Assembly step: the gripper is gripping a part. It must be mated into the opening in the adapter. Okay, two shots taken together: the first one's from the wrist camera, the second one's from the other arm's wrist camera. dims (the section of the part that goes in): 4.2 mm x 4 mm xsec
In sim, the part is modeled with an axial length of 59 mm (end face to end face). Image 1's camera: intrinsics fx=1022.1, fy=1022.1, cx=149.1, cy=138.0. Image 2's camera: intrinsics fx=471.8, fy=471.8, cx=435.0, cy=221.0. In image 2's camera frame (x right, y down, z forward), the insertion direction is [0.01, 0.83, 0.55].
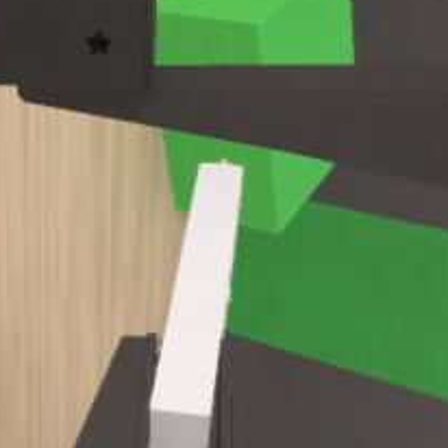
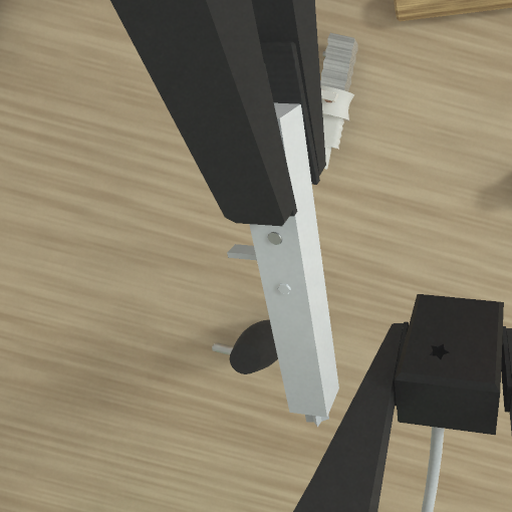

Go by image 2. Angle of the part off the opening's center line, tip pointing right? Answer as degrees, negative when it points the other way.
-1
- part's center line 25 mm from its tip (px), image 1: (208, 258)
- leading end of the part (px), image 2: (318, 417)
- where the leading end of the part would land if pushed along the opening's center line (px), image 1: (222, 165)
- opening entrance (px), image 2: (438, 351)
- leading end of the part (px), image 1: (222, 168)
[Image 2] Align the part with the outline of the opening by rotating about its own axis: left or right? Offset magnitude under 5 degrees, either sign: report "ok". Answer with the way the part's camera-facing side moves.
ok
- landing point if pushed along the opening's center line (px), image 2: (318, 420)
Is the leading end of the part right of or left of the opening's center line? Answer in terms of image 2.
left
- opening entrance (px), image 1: (98, 44)
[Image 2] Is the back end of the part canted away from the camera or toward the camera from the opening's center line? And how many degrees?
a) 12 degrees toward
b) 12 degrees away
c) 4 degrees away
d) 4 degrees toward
c
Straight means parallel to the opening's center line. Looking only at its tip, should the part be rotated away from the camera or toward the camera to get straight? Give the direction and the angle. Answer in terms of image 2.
Away from the camera, 4°
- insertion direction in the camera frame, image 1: [0.06, -0.48, 0.88]
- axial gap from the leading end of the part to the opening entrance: 1 mm
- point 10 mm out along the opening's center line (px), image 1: (91, 71)
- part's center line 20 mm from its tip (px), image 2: (304, 337)
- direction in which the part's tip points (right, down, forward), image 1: [0.14, -0.47, 0.87]
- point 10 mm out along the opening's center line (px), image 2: (438, 318)
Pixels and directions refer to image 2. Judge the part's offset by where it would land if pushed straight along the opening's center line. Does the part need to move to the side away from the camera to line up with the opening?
Yes
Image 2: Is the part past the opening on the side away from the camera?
No
